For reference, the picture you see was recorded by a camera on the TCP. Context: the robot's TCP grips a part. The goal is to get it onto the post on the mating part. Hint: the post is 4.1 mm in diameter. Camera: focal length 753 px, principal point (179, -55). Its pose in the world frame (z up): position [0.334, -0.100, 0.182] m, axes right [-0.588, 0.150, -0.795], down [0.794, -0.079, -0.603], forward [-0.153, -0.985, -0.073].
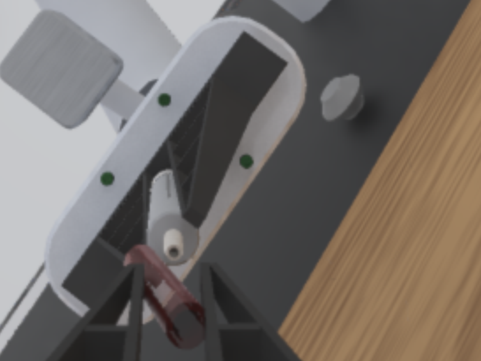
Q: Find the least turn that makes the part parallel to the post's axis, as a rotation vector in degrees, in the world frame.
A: [9, 1, -7]
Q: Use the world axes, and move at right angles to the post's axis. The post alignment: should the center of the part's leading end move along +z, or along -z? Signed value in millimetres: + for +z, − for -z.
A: -4.7
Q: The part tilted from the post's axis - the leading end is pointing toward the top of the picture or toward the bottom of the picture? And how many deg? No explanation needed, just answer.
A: 0°
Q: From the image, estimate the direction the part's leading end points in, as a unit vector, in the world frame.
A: [0.12, -0.99, 0.01]
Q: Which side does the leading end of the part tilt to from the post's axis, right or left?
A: Left
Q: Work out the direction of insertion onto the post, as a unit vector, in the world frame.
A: [0.00, -0.99, -0.16]
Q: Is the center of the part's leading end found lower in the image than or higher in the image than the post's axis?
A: Lower
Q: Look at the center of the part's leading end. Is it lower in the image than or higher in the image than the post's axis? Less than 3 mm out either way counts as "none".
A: none
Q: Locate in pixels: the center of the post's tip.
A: (174, 252)
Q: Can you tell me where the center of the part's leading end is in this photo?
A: (140, 261)
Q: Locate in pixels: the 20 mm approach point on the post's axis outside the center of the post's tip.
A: (175, 278)
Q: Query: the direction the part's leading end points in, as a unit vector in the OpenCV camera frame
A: [-0.22, 0.17, 0.96]
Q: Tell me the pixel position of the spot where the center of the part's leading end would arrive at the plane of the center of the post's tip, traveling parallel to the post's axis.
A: (141, 258)
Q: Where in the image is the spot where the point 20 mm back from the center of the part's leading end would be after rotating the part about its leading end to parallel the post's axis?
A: (137, 289)
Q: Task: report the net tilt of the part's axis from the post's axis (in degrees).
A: 12
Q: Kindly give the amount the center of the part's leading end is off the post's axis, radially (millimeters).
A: 6.8
